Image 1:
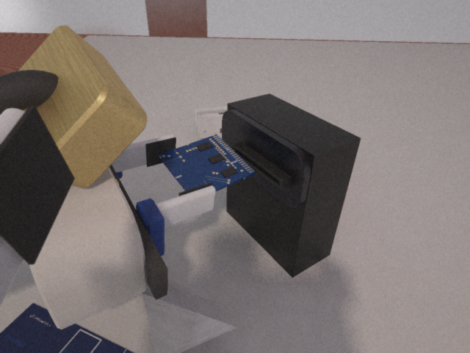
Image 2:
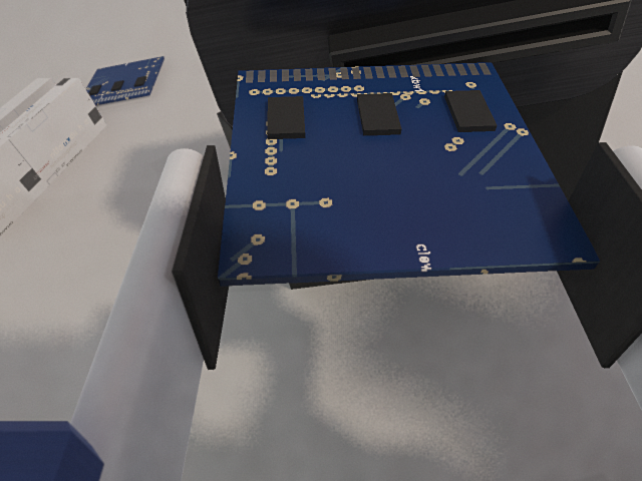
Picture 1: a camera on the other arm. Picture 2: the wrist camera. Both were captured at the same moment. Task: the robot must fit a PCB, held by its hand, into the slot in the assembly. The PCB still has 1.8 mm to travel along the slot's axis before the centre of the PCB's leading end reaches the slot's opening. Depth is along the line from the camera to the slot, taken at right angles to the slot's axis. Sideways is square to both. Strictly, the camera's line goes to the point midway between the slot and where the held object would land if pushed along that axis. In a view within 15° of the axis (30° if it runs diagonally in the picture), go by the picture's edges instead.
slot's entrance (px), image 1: [254, 165]
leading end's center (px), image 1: [235, 152]
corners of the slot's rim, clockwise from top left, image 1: [234, 148], [278, 182], [278, 185], [234, 152]
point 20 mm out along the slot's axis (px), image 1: [227, 175]
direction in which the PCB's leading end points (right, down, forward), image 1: [0.81, -0.36, 0.47]
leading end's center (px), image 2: [365, 70]
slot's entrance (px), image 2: [473, 48]
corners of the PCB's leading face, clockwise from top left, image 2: [240, 70], [489, 61], [486, 70], [241, 78]
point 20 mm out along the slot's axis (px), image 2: [508, 112]
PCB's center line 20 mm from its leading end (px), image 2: [381, 143]
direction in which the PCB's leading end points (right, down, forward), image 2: [-0.05, -0.78, 0.63]
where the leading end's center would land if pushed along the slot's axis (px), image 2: [364, 65]
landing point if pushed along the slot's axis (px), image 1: [237, 152]
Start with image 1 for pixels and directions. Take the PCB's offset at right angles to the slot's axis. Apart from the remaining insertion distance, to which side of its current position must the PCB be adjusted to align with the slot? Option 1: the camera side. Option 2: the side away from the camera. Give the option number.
1
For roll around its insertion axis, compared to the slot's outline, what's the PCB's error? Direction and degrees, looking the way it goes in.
Clockwise 10°
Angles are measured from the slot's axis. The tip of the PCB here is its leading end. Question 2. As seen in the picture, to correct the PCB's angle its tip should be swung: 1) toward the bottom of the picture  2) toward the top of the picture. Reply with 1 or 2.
1
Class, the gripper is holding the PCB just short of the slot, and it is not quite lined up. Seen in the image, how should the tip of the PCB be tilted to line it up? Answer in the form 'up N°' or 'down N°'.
down 3°
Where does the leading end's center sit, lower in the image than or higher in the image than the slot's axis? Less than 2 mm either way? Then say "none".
higher
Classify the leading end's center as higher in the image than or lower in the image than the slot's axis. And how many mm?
11.8 mm higher
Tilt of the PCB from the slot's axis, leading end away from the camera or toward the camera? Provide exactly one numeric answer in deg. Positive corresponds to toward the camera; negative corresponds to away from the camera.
1
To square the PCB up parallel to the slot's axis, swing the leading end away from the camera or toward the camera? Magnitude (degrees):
1° away
